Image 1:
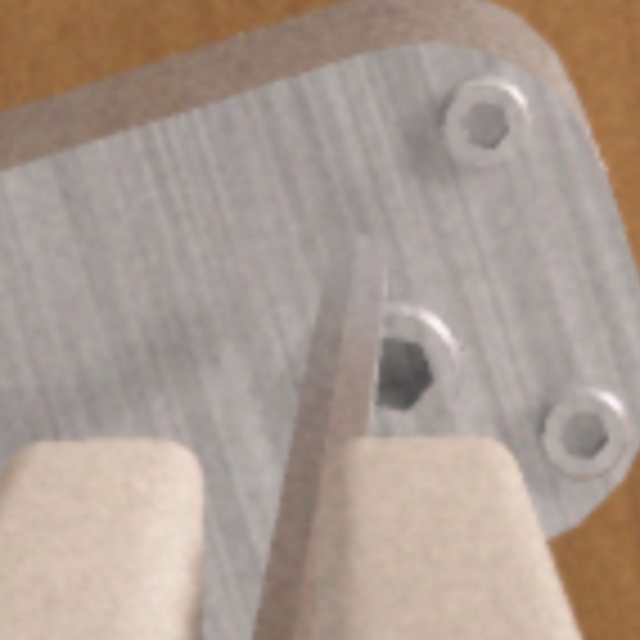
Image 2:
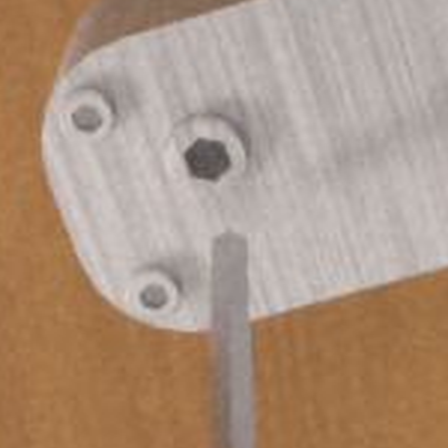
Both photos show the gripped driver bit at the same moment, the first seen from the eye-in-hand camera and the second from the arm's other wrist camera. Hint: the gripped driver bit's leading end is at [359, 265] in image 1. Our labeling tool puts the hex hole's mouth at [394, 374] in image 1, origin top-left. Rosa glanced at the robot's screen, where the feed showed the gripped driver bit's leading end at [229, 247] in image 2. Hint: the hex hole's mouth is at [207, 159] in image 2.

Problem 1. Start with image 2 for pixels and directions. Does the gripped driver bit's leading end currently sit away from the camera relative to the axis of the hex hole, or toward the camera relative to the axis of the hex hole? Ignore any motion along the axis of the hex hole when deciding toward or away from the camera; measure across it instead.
away
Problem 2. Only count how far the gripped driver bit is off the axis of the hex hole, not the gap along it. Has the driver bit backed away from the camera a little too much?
Yes
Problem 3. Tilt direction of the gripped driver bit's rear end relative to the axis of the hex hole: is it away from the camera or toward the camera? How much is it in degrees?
2 degrees away
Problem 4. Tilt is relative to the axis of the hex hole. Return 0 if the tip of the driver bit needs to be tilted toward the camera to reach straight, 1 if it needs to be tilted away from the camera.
1
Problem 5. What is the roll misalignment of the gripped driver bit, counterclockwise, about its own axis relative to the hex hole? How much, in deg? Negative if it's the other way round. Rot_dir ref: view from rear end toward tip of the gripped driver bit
-18
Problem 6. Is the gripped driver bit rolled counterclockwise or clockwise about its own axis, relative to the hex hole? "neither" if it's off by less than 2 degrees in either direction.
clockwise
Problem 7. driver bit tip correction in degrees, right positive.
2
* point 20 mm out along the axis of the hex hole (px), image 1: [400, 501]
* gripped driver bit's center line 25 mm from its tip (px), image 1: [339, 396]
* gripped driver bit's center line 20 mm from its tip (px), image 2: [230, 364]
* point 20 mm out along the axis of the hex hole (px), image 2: [197, 258]
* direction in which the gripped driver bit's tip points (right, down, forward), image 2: [-0.02, -0.41, 0.91]
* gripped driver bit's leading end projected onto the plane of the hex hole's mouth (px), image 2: [230, 231]
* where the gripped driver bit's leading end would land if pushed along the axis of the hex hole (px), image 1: [359, 249]
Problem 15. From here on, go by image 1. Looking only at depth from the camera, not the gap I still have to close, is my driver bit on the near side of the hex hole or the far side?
It's on the near side.
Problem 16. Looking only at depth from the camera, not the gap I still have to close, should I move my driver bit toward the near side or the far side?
Toward the far side.
